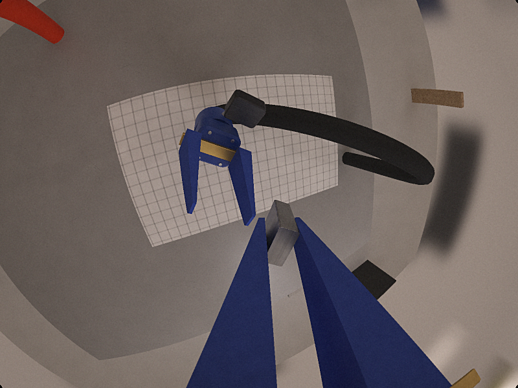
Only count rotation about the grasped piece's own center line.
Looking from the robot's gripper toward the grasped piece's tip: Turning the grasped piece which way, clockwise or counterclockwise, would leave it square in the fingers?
counterclockwise

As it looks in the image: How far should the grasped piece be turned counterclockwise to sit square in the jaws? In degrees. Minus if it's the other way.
+20

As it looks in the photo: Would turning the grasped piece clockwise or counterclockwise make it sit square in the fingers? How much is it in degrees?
20° counterclockwise
